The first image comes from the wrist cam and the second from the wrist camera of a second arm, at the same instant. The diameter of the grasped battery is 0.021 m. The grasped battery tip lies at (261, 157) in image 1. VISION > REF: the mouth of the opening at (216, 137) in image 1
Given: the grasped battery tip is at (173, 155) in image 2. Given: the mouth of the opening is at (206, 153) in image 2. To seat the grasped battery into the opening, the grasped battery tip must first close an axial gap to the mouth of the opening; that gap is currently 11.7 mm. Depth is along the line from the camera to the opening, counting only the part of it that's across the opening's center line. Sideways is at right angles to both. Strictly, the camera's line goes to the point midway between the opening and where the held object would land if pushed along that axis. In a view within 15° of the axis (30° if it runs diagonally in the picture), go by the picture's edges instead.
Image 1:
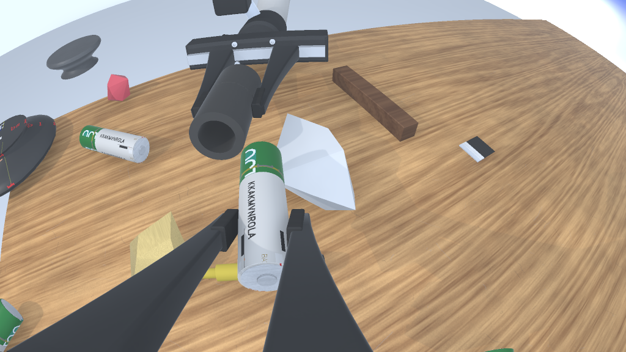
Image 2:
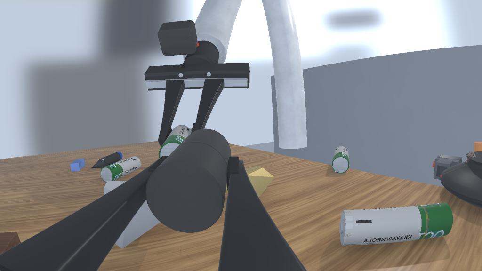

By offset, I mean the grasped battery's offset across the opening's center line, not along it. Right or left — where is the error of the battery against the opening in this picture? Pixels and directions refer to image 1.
Right

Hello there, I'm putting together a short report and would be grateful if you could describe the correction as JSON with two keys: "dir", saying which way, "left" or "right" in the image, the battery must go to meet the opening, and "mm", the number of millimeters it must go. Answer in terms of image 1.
{"dir": "left", "mm": 25.9}

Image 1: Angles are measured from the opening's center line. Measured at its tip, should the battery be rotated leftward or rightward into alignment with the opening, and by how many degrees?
Rightward, 8°

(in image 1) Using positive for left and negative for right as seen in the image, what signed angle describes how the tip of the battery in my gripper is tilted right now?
8°

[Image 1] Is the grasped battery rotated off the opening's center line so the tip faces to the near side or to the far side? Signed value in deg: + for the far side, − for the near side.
3

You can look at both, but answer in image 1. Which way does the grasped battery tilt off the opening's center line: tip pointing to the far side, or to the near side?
Far side
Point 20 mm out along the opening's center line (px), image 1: (206, 160)
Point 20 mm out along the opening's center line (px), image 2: (210, 145)
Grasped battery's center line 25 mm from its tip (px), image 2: (176, 146)
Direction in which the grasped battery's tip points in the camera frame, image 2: [0.15, 0.21, -0.97]
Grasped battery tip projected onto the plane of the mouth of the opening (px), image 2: (168, 160)
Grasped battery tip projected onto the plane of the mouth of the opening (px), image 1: (263, 144)
